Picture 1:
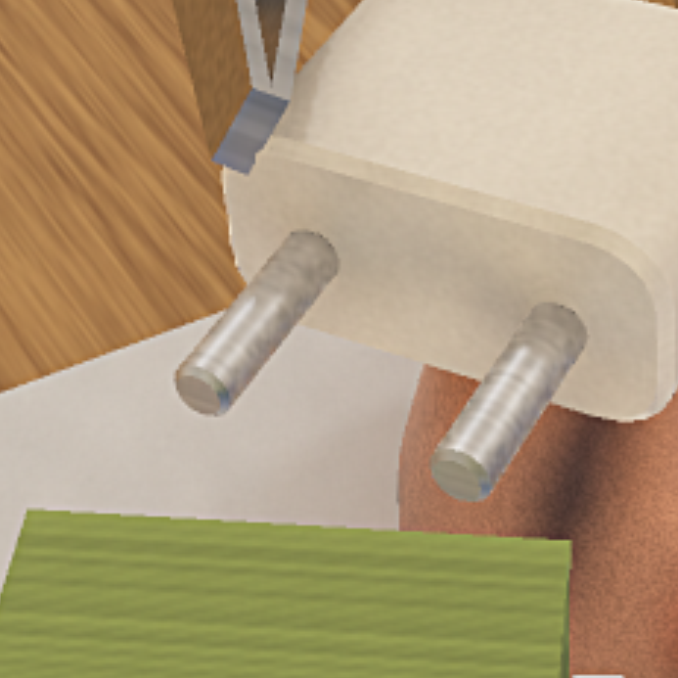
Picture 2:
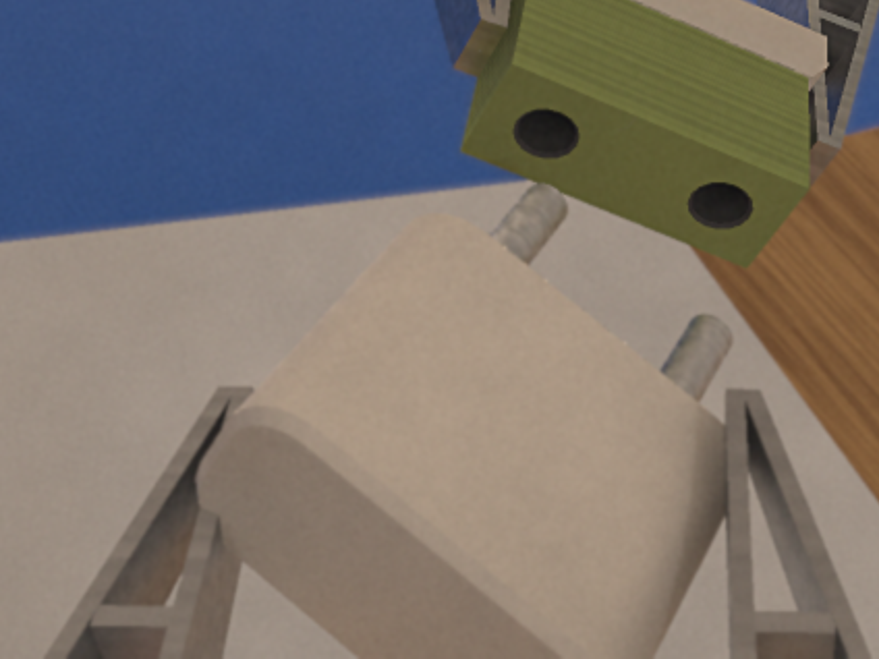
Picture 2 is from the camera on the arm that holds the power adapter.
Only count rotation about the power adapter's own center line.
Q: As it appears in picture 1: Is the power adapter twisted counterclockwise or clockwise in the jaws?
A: Counterclockwise

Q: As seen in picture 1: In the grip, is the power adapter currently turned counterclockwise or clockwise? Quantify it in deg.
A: Counterclockwise, 31°

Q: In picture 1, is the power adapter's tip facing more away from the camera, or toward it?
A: Toward

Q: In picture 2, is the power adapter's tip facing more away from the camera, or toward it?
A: Away
